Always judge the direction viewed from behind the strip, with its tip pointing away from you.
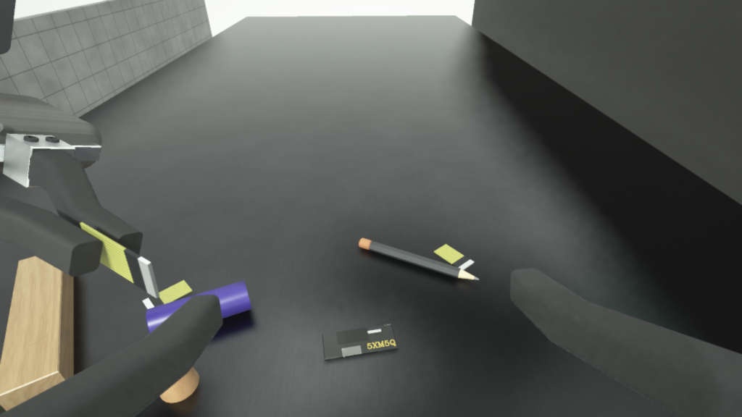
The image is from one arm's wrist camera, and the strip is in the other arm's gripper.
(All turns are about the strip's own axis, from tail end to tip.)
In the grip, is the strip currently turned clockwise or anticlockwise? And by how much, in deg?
23° clockwise
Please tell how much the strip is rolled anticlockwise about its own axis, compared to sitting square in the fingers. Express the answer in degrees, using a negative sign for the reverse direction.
-23
